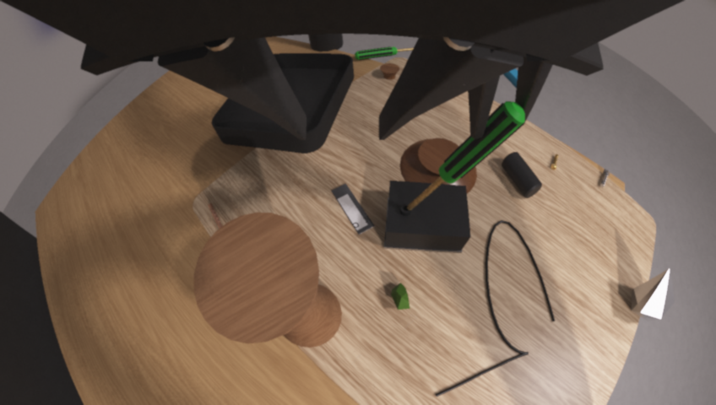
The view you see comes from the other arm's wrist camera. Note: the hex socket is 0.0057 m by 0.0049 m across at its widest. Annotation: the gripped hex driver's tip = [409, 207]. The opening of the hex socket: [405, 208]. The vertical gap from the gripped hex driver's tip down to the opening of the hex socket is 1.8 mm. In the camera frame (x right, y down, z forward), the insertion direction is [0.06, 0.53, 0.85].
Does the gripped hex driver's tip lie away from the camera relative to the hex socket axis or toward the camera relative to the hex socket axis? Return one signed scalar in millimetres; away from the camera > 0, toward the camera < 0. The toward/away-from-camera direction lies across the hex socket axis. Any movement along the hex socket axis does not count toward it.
-0.2
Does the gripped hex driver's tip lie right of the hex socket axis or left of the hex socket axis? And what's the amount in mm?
Right, 2.8 mm
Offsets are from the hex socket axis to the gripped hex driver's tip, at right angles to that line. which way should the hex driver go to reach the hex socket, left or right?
left
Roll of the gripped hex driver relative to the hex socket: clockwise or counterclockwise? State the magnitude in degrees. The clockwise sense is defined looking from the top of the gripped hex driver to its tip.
Can't tell exactly from this view: somewhere between 13° clockwise and 35° counterclockwise. I'd look again from closer, or from another side.
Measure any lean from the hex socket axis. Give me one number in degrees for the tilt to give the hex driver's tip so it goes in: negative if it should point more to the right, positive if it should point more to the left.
-23°
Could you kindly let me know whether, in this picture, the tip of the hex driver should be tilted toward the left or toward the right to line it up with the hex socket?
The tip should be tilted toward the right.
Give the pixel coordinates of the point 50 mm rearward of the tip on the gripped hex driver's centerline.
[441, 179]
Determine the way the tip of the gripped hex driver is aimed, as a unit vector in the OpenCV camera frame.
[-0.33, 0.43, 0.84]
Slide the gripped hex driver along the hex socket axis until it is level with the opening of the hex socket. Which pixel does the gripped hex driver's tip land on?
[409, 209]
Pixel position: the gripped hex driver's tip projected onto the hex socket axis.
[406, 207]
